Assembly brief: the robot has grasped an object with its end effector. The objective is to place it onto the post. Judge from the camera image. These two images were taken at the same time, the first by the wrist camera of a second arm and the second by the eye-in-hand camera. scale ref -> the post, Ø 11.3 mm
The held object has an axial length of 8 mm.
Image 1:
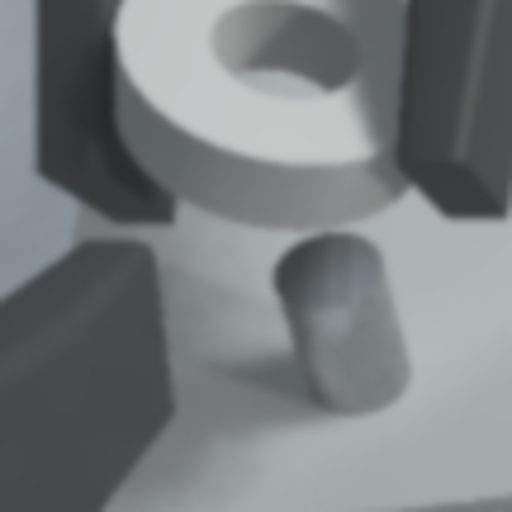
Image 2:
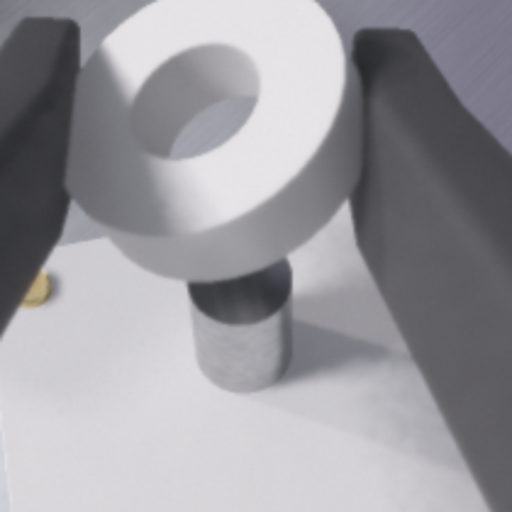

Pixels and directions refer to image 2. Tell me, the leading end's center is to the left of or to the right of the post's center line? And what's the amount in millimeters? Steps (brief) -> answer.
Leading end at (229, 151), post at (239, 278)
Gap along the axis ≈ 20.9 mm
Pushed straight on, it lands at (237, 265)
Its miss has a component of 1.6 px to the left
Scale that way ≈ 9.46 px/mm
Offset = 1.6 / 9.46 = 0.2 mm
Answer: left, 0.2 mm

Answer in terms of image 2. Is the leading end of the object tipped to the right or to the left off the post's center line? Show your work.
Leading end at (229, 151)
10 mm back along its center line: (186, 89)
If it were straight, that would be at (225, 84)
The difference has a component of 39.4 px to the left
At about 11.5 px/mm, that's 39.4 / 11.5 = 3.4 mm
Its tail end leans asin(3.4 / 10) = 20° that way, so its leading end points to the right
Answer: right

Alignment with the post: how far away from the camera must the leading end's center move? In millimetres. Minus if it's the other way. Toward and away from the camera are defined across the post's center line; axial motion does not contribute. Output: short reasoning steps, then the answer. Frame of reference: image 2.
Image 2: leading end at (229, 151), post at (239, 278)
Image 1: leading end at (275, 118), post at (327, 270)
Let g be the gap along the axis, d the offset away from image 2's camera, and s the offset to the right in image 2
s ≈ -0.2 mm
In image 2 it looks 11.8 mm out along the axis: 0.5 g + 0.87 d = 11.8
In image 1 it looks 14.3 mm out along the axis: 0.73 g - 0.63 d + 0.25 s = 14.3
Solving: g = 21.0 mm, d = 1.5 mm
Answer: -1.5

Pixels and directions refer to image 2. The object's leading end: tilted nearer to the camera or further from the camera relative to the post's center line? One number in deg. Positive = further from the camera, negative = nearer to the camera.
-1
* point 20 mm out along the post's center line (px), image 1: (279, 115)
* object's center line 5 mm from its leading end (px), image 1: (281, 77)
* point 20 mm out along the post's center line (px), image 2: (232, 170)
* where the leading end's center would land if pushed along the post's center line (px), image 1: (326, 281)
